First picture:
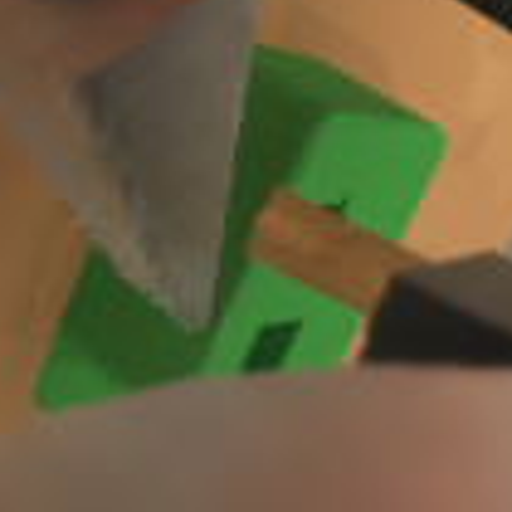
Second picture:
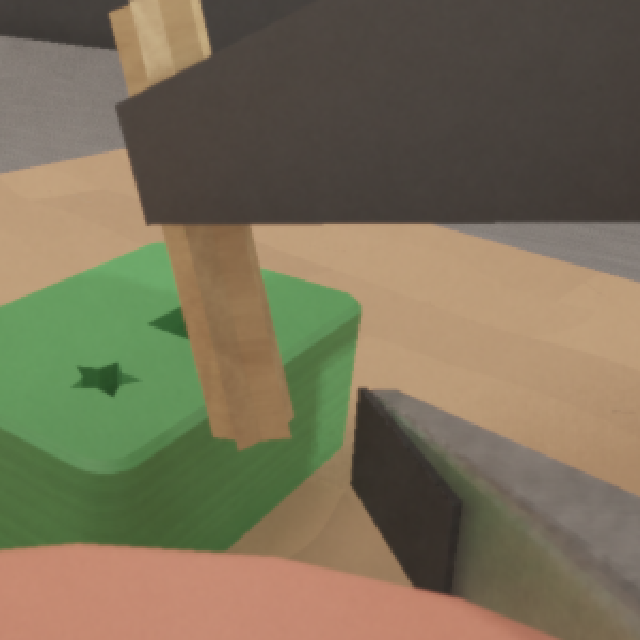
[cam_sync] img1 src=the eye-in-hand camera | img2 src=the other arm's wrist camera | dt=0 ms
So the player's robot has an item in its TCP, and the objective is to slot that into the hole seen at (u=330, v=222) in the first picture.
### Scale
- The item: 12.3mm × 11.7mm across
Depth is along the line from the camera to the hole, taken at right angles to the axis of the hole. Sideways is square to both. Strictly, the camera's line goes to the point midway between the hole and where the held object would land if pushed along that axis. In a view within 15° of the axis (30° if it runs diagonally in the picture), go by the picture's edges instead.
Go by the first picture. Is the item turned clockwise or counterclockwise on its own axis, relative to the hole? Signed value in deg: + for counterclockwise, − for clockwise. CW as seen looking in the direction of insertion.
27

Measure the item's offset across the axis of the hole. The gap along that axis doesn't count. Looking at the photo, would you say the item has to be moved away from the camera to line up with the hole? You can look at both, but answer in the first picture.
Yes

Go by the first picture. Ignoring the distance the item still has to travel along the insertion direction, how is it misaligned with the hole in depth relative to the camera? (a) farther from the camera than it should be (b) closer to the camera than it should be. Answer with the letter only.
b

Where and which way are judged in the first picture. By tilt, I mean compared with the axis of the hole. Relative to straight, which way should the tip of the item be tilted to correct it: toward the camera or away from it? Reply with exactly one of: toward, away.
away

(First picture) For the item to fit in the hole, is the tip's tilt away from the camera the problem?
No

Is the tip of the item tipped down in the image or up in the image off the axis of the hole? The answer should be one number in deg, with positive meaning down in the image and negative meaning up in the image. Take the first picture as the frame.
7
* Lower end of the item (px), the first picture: [263, 219]
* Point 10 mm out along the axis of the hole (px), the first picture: [372, 249]
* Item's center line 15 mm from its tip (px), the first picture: [347, 261]
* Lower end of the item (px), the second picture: [256, 431]
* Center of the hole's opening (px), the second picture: [104, 378]
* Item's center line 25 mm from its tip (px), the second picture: [218, 268]
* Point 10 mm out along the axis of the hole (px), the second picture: [104, 326]
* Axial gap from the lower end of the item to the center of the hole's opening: 4.6 mm
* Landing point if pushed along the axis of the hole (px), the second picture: [254, 458]
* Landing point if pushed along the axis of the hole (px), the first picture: [242, 204]
